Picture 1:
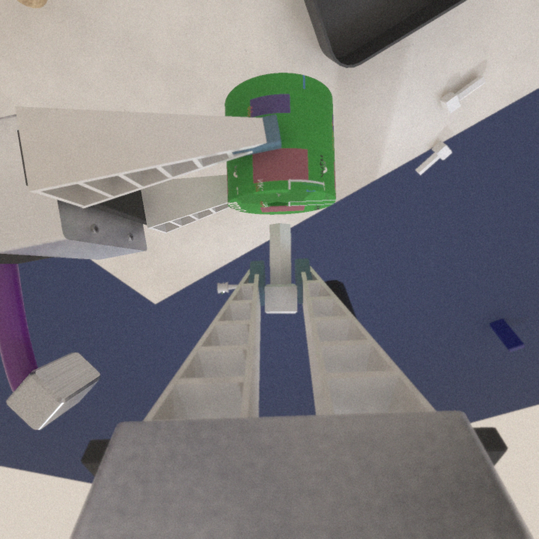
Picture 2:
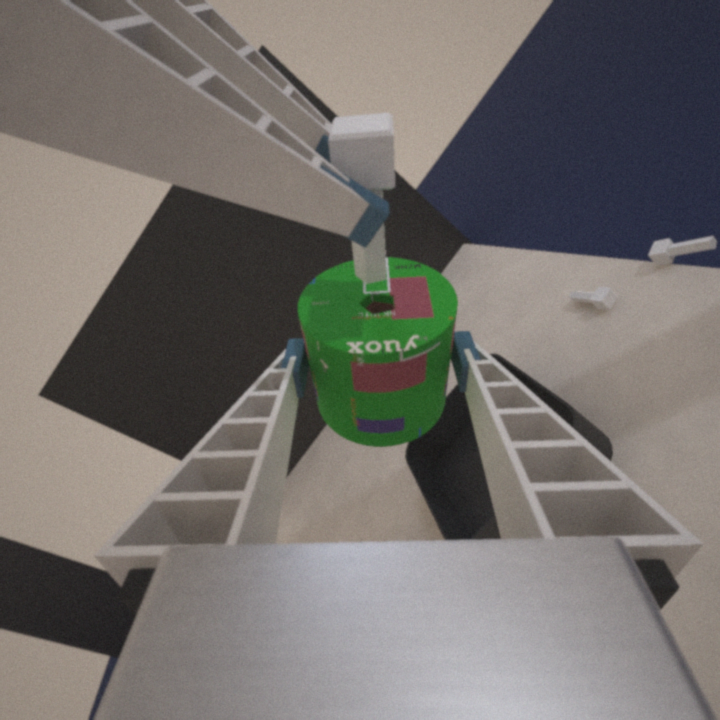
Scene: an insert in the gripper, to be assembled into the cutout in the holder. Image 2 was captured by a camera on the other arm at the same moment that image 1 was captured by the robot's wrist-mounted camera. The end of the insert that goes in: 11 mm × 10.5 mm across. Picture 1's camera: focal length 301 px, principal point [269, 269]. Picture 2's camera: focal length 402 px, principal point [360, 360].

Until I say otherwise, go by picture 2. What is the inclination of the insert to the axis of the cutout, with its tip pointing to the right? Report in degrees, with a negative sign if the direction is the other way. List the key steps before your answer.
Tip at [372, 274]
30 mm back along its center line: [365, 185]
If it were straight, that would be at [367, 184]
The difference has a component of 2.0 px to the left
At about 3.48 px/mm, that's 2.0 / 3.48 = 0.6 mm
Its rear end leans asin(0.6 / 30) = 1° that way, so its tip points to the right
=> 1
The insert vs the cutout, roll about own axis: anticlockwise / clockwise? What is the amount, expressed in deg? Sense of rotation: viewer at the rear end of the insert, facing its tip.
clockwise, 2 degrees
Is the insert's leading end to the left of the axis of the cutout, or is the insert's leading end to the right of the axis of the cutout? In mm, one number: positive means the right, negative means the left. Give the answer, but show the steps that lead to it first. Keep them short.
Tip at [372, 274], cutout at [378, 302]
Gap along the axis ≈ 11.2 mm
Pushed straight in, it lands at [373, 300]
Its miss has a component of 5.0 px to the left
Scale that way ≈ 2.79 px/mm
Offset = 5.0 / 2.79 = 1.8 mm
=> -1.8
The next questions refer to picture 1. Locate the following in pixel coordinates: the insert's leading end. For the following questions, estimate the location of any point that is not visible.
[280, 224]
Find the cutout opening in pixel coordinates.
[277, 204]
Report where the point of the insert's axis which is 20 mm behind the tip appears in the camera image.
[280, 262]
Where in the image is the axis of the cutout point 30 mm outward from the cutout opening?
[279, 260]
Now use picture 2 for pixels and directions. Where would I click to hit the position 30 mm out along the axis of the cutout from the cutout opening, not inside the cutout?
[375, 223]
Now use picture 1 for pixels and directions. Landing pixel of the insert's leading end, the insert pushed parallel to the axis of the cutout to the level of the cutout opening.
[279, 203]
